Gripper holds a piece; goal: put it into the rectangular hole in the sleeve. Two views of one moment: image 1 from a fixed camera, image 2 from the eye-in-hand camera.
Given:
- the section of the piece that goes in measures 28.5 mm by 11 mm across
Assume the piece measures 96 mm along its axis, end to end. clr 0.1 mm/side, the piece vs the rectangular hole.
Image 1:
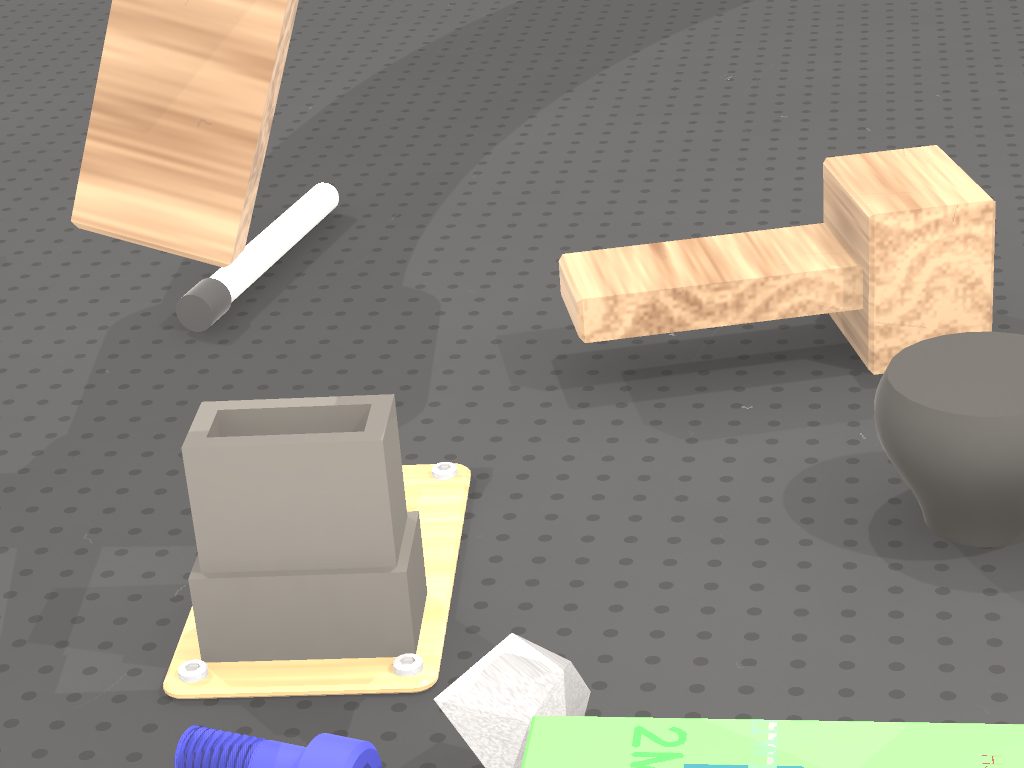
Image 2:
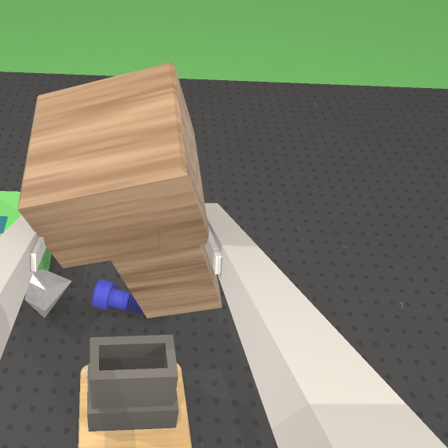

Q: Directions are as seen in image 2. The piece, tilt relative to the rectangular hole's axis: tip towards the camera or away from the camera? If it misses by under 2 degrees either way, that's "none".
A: Away
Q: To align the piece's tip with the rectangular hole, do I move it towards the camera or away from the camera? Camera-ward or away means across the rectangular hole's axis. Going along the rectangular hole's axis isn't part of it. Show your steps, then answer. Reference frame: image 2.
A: Image 2: tip at [183, 300], rectangular hole at [132, 356]
Image 1: tip at [157, 241], rectangular hole at [289, 420]
Let g be the gap along the axis, d the offset away from image 2's camera, and s the offset to the right in image 2
s ≈ 18.2 mm
In image 2 it looks 20.4 mm out along the axis: 0.48 g + 0.87 d - 0.07 s = 20.4
In image 1 it looks 34.0 mm out along the axis: 0.9 g - 0.4 d + 0.16 s = 34.0
Solving: g = 36.6 mm, d = 4.7 mm
Answer: Towards
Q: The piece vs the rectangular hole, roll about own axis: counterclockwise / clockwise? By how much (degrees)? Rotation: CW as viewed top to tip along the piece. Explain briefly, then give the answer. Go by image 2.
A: Across its tip, its midline runs from [150, 305] to [217, 295]
Matched to the rectangular hole, that would run from [150, 307] to [217, 293]
So it's rolled about 3° clockwise
Answer: 3 degrees clockwise
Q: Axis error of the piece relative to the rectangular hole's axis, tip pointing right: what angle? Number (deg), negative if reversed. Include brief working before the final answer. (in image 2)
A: Tip at [183, 300]
50 mm back along its center line: [149, 229]
If it were straight, that would be at [196, 208]
The difference has a component of 45.1 px left
At about 3.18 px/mm, that's 45.1 / 3.18 = 14.2 mm
Its top leans asin(14.2 / 50) = 16° that way, so its tip points right
Answer: 16
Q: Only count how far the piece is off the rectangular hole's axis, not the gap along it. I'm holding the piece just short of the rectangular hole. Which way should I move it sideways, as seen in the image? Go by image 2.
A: Left.
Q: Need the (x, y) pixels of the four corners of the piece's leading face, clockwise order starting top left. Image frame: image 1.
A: [78, 228], [92, 216], [235, 255], [223, 267]
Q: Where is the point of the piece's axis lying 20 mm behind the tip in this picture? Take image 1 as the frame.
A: [179, 132]
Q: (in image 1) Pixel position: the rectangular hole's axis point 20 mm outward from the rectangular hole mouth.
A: [276, 320]
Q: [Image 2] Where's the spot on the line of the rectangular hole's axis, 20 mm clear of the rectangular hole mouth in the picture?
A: [133, 330]
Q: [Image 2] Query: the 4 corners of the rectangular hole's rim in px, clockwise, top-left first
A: [98, 345], [165, 342], [168, 368], [98, 370]
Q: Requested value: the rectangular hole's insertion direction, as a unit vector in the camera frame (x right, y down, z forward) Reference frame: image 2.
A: [-0.01, 0.78, 0.62]
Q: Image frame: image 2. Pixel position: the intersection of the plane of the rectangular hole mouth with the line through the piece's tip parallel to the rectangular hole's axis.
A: [176, 351]
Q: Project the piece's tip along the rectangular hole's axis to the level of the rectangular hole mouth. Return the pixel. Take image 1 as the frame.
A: [186, 428]
